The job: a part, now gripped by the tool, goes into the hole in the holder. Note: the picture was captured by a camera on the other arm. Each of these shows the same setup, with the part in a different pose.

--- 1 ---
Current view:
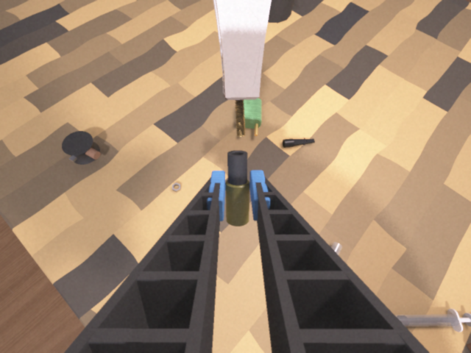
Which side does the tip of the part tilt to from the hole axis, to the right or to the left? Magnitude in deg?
Right, 3 degrees
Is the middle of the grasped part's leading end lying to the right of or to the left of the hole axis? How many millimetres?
Right, 2.0 mm
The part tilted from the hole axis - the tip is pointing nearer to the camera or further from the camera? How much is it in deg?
Nearer, 2 degrees

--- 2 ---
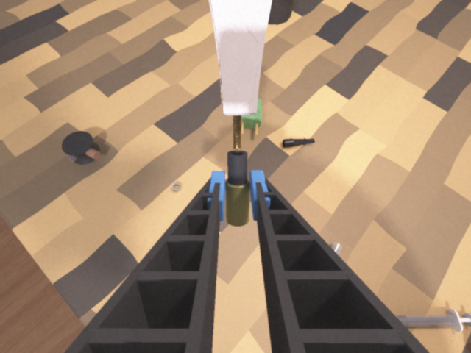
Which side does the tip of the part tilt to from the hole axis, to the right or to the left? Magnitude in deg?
0 degrees
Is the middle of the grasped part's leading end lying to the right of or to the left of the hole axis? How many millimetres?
0.0 mm
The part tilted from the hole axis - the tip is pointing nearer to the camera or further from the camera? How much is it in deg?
0 degrees

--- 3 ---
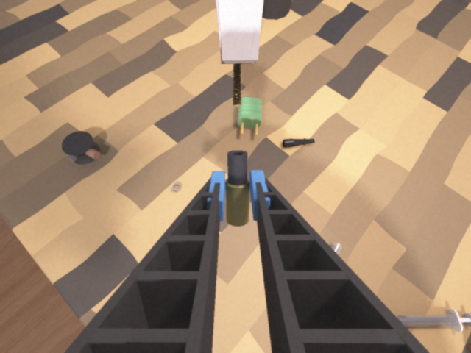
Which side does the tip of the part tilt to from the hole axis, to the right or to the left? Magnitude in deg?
0 degrees
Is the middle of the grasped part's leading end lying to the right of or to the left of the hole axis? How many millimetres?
0.0 mm
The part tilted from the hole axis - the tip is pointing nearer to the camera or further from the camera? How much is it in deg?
0 degrees

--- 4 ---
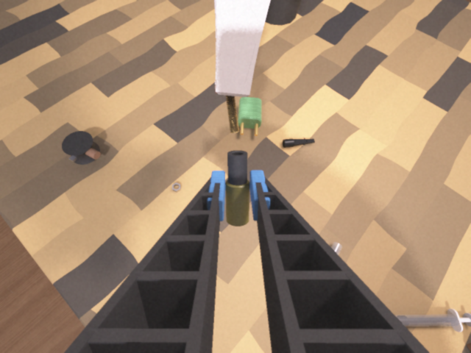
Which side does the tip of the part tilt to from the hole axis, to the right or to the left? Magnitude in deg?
Right, 7 degrees
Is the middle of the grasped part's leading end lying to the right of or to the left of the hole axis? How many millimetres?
Left, 1.3 mm
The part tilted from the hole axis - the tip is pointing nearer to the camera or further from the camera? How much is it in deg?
0 degrees

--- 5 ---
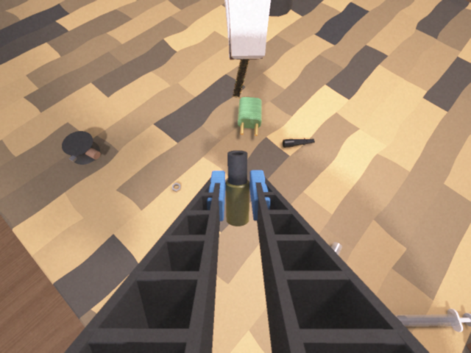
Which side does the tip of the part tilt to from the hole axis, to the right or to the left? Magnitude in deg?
Left, 14 degrees
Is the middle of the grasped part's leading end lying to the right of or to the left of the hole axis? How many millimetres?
Left, 0.6 mm
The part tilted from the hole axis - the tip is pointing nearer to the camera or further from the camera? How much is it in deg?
Nearer, 8 degrees

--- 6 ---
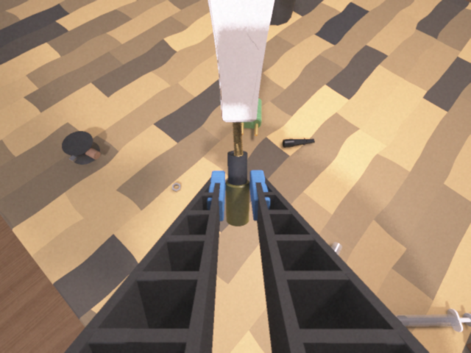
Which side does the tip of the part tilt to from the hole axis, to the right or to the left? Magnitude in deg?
Right, 3 degrees
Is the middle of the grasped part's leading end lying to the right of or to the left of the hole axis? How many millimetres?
Right, 0.7 mm
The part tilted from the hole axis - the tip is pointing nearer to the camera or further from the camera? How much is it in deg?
Nearer, 3 degrees

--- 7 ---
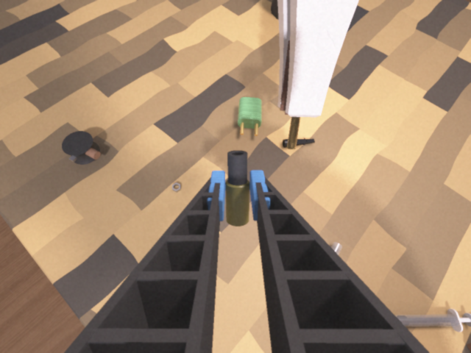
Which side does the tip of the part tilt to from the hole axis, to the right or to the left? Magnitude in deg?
Left, 3 degrees
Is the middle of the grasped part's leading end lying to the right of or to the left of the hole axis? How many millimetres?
Right, 29.0 mm
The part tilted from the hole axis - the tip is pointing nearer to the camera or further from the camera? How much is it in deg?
Further, 2 degrees

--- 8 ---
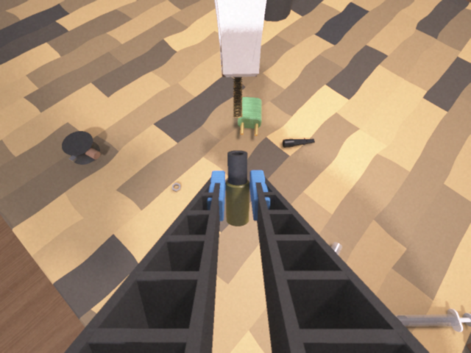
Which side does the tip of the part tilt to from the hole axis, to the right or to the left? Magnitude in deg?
0 degrees
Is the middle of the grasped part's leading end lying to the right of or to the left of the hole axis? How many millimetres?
Right, 0.3 mm
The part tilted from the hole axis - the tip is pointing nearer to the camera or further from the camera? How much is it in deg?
Further, 1 degree
